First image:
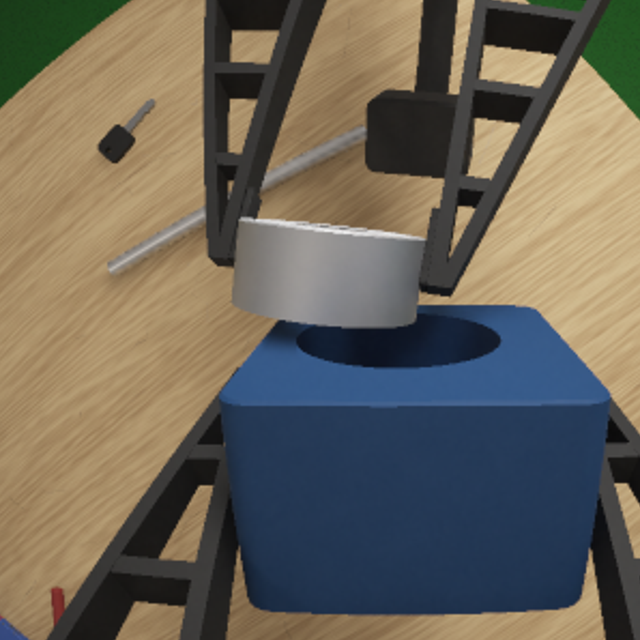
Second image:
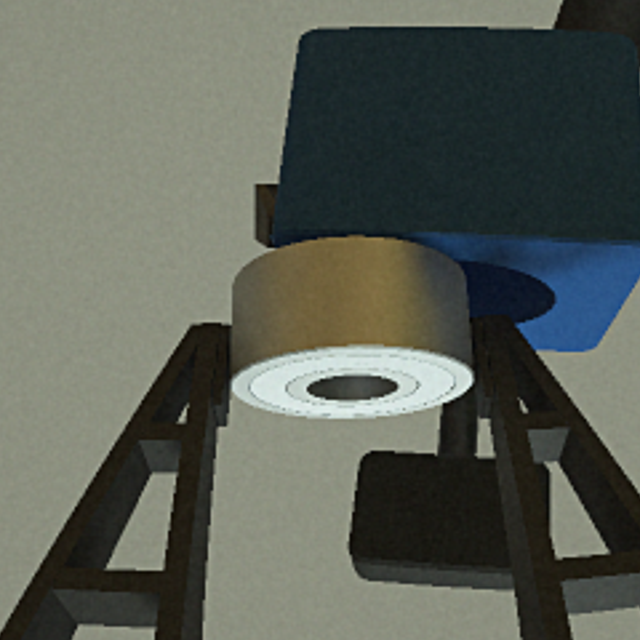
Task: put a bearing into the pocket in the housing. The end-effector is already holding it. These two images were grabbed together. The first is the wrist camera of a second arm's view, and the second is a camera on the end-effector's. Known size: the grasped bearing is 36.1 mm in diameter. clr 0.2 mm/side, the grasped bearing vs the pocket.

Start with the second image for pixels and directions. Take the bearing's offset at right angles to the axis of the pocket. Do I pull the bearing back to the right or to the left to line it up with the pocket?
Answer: right
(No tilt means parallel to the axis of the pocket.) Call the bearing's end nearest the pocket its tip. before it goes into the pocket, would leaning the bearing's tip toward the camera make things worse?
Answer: no
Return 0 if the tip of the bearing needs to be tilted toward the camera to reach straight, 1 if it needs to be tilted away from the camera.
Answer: 0
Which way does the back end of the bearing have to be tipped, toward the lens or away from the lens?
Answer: Away from the lens
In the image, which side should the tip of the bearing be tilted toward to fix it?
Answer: Right
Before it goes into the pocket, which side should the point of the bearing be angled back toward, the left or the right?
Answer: It should be angled back toward the right.
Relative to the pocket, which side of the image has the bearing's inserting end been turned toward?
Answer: Left
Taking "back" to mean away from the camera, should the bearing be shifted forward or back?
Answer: back
